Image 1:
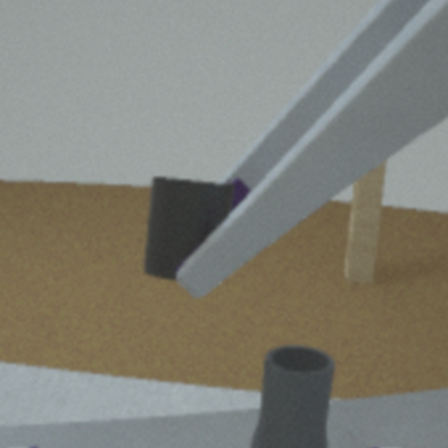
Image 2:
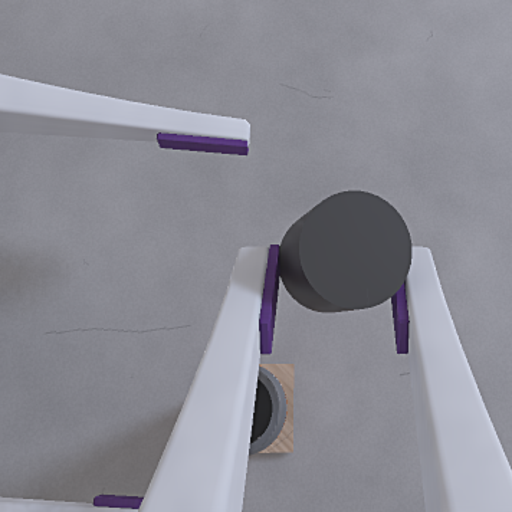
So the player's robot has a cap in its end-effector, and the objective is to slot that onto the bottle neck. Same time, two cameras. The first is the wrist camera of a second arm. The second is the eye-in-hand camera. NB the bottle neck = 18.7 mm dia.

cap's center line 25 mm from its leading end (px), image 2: [354, 249]
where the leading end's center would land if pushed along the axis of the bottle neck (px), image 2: [323, 272]

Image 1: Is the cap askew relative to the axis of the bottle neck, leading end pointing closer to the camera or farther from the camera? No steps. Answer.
closer

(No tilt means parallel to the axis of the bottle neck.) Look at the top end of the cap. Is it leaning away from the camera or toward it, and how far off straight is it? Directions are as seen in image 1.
Away from the camera, 10 degrees

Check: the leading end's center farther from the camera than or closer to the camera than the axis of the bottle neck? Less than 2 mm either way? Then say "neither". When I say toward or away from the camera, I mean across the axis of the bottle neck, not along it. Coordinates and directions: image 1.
farther

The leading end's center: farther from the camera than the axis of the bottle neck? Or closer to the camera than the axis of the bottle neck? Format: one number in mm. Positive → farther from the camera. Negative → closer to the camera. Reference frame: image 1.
+14.5
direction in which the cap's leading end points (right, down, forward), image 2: [-0.23, 0.30, 0.92]
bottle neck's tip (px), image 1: [300, 359]
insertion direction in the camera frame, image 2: [-0.07, 0.38, 0.92]
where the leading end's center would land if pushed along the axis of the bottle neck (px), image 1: [181, 329]
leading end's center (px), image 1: [183, 275]
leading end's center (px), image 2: [327, 260]
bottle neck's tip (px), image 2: [238, 409]
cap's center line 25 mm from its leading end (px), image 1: [192, 184]
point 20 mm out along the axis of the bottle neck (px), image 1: [307, 287]

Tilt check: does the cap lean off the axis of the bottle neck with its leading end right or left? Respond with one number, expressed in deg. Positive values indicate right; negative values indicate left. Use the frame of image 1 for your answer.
-3

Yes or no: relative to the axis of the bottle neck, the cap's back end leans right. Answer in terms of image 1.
yes
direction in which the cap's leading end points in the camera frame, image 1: [-0.11, 0.97, 0.21]
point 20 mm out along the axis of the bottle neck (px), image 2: [232, 410]

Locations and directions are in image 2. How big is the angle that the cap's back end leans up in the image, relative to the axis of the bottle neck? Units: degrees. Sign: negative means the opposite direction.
-4

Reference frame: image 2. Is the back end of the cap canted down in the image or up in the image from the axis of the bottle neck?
down
